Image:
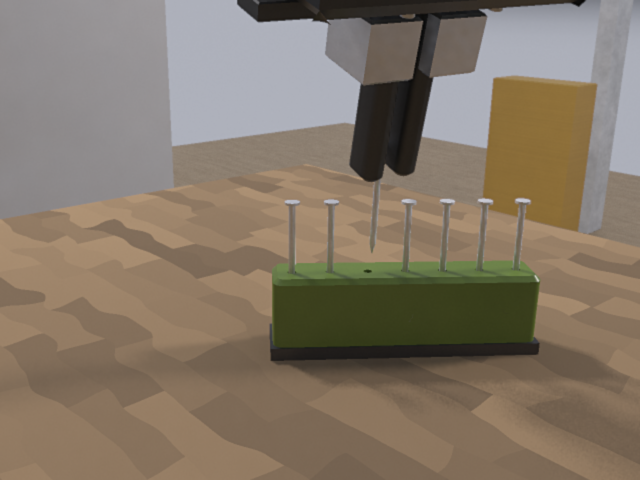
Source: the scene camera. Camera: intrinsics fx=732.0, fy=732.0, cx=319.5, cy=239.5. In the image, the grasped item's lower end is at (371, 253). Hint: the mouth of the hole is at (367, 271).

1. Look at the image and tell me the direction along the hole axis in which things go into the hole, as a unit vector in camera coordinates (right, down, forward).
[-0.02, 0.95, 0.31]
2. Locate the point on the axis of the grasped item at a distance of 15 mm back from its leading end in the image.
(374, 216)
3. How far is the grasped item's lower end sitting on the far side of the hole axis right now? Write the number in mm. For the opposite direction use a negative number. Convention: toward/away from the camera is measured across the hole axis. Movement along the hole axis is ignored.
+3
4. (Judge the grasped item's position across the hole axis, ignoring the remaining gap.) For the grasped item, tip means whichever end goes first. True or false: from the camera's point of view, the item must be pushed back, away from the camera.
False
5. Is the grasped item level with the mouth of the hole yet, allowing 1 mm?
No
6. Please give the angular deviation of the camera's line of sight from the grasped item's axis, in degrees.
74
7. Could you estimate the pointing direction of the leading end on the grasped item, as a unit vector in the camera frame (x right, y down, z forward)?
[-0.06, 0.96, 0.27]
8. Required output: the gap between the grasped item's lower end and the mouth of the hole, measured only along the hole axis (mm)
7
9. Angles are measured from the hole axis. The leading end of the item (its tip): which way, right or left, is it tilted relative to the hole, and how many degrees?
Left, 2°
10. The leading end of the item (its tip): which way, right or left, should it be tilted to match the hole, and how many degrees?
Right, 2°
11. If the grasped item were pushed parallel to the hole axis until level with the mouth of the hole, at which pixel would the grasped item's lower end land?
(371, 268)
